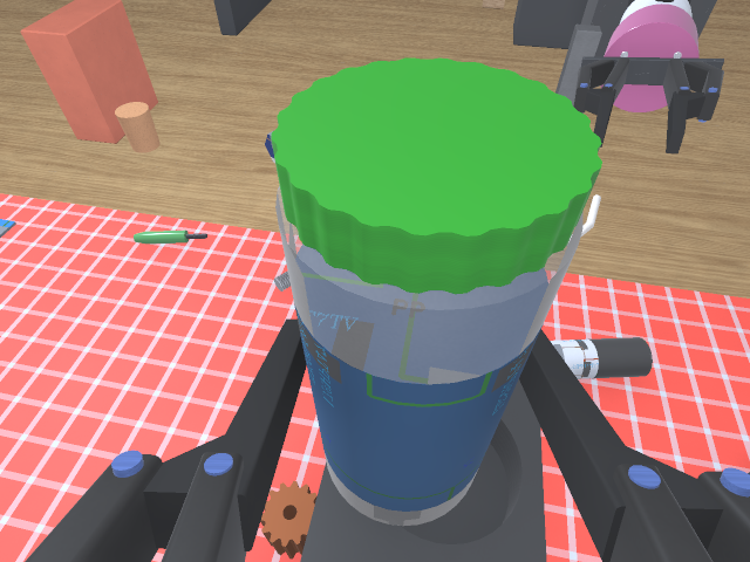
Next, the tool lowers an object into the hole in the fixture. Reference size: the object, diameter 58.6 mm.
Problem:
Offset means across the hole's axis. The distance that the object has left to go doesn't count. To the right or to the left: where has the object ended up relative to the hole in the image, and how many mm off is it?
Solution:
To the left, 17.1 mm

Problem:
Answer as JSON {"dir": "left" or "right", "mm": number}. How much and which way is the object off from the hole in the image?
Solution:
{"dir": "left", "mm": 17.1}
